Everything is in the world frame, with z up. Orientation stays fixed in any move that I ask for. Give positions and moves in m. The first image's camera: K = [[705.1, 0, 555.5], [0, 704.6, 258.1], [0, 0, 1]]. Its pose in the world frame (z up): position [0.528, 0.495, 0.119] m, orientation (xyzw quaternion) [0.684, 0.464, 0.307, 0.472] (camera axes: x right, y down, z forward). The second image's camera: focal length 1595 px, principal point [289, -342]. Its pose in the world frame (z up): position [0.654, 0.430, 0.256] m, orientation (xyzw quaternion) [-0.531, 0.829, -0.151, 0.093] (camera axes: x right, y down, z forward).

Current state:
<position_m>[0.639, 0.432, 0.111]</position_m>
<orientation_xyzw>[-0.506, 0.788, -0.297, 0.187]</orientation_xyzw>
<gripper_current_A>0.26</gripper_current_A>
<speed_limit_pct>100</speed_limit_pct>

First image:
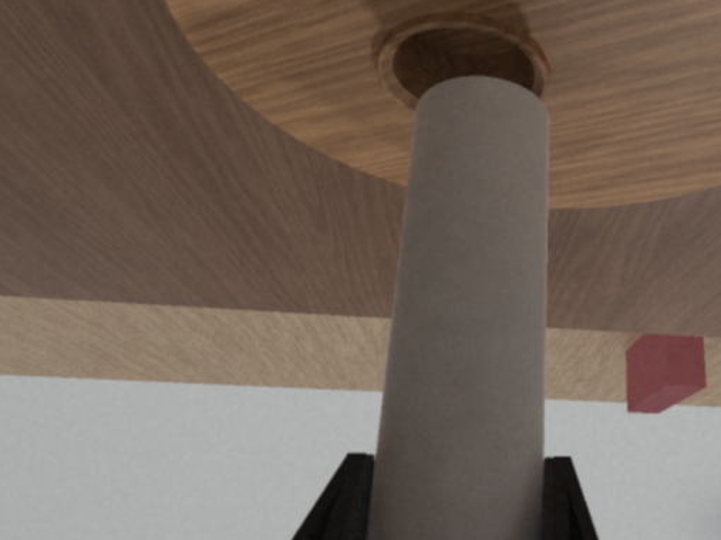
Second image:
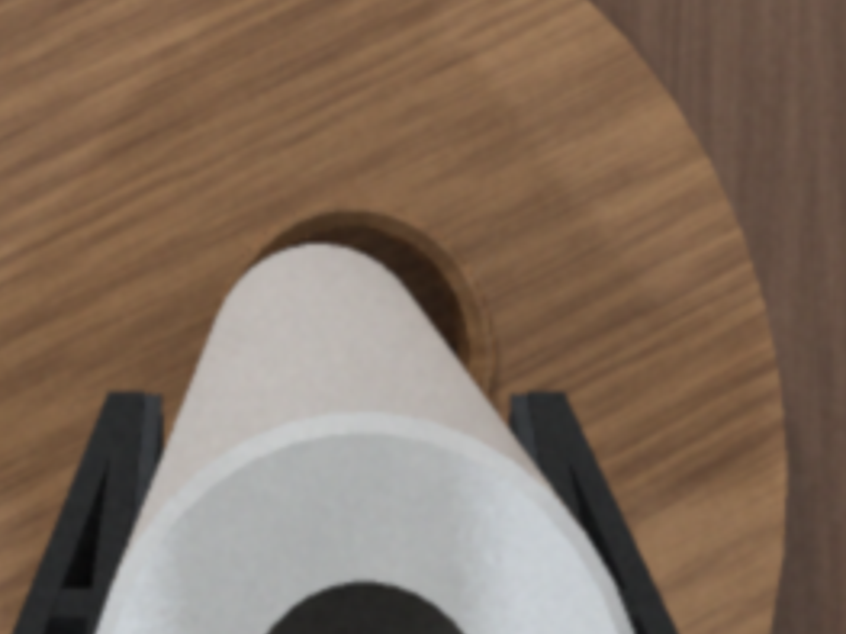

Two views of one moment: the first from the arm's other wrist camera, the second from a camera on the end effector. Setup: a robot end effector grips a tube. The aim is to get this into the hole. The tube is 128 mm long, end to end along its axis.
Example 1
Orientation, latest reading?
[-0.506, 0.788, -0.297, 0.187]

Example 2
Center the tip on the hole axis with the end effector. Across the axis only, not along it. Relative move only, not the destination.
[-0.001, -0.005, 0.000]

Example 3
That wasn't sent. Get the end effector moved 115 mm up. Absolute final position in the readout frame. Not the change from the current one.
[0.639, 0.432, 0.226]
